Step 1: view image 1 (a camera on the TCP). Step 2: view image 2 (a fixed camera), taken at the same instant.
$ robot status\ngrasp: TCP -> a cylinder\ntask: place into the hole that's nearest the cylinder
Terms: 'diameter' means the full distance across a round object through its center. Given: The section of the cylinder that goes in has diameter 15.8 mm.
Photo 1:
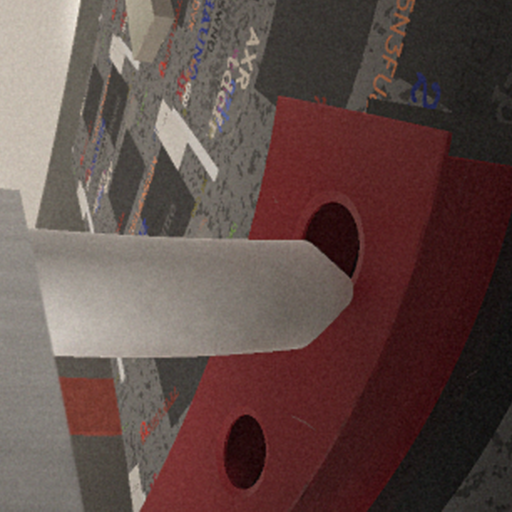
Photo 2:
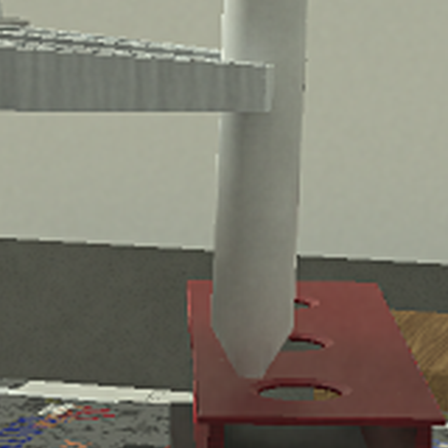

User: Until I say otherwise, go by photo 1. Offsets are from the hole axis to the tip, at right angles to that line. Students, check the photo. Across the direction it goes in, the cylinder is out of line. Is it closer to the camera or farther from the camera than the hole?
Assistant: Closer
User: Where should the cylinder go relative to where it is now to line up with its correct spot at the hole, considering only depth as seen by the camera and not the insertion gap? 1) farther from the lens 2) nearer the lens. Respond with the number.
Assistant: 1
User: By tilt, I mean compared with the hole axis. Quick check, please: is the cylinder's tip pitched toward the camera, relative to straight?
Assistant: Yes
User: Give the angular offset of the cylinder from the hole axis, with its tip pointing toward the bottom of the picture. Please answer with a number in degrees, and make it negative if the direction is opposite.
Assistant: -1
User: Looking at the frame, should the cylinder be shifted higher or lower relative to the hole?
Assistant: Higher
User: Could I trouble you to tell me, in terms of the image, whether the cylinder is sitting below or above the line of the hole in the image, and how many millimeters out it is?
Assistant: Below, 7 mm
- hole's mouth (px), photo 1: (324, 249)
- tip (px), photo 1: (343, 291)
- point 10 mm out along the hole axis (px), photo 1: (279, 248)
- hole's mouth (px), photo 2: (299, 388)
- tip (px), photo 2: (250, 375)
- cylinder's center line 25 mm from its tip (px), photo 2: (255, 246)
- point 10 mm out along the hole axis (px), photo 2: (300, 337)
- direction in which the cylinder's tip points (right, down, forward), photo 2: [-0.03, 0.99, 0.16]
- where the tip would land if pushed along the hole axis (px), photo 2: (249, 384)
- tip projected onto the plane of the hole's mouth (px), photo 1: (351, 290)
